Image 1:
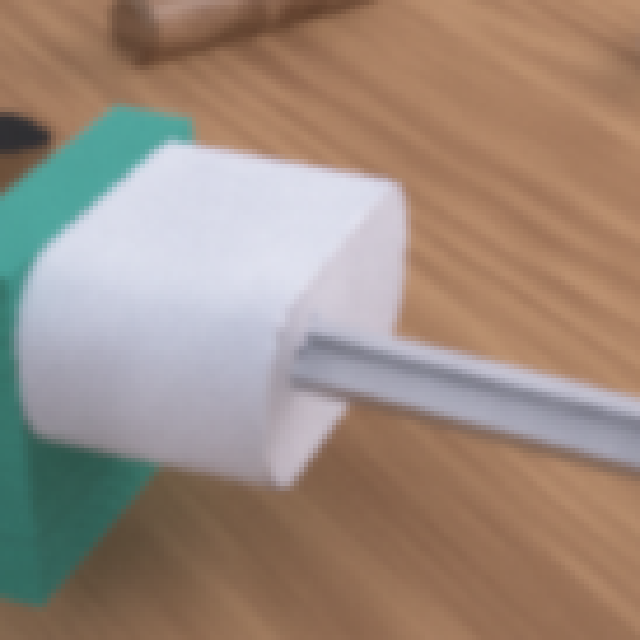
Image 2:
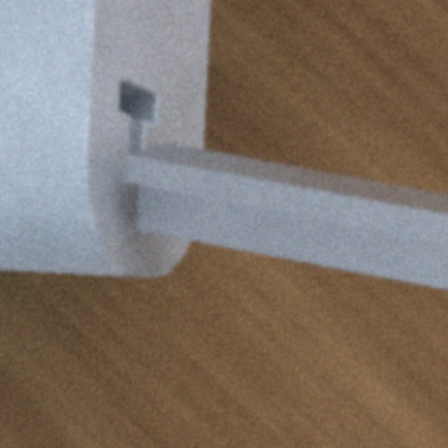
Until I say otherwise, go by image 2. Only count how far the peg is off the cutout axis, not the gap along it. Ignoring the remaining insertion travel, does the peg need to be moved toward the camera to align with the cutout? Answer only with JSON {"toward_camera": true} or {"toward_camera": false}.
{"toward_camera": false}
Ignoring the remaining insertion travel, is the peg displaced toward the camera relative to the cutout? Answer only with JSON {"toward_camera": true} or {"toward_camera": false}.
{"toward_camera": true}
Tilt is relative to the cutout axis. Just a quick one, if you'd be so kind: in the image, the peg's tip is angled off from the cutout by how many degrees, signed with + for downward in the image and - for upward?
-8°
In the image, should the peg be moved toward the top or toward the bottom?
Top
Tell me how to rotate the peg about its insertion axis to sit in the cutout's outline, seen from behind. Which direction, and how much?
Clockwise, 17 degrees
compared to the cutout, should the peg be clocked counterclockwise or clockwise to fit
clockwise
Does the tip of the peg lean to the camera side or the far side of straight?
It leans to the far side, by 2°.
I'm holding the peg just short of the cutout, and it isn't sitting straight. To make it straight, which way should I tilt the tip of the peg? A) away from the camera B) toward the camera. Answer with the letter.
B
